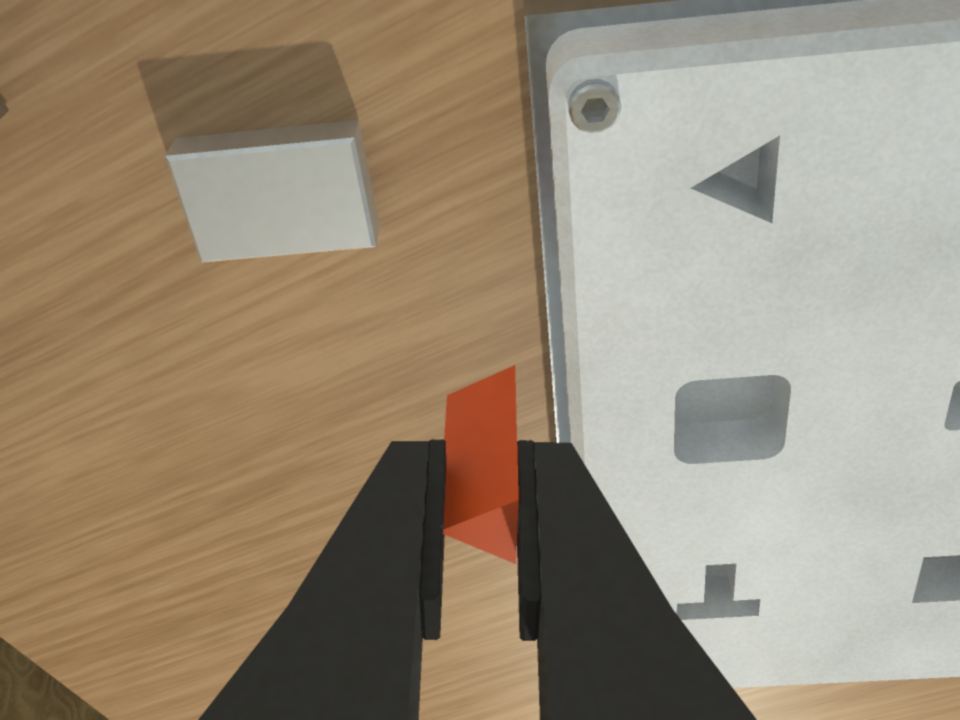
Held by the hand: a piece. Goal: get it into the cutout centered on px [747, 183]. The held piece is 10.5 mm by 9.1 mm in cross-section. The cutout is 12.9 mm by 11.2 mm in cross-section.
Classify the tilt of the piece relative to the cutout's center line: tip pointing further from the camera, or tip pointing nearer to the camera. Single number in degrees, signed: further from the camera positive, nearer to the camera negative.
+1
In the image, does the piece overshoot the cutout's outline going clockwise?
Yes.
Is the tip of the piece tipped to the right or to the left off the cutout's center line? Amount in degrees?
0°
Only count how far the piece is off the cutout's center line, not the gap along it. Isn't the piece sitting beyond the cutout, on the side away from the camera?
Yes
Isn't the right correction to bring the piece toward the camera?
Yes
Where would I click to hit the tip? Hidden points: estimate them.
(491, 395)
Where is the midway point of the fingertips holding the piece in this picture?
(481, 460)
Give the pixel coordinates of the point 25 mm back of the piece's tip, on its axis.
(490, 531)
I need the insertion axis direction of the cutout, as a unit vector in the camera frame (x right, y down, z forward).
[0.01, -0.61, 0.79]
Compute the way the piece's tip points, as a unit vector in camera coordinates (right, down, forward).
[0.01, -0.59, 0.81]
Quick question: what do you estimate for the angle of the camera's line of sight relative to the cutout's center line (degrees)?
31°
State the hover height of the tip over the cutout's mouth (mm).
15.1 mm
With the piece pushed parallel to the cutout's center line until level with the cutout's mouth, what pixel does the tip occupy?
(492, 330)
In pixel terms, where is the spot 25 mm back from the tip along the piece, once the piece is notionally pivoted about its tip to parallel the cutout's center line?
(491, 535)
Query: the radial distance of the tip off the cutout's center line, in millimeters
41.3 mm
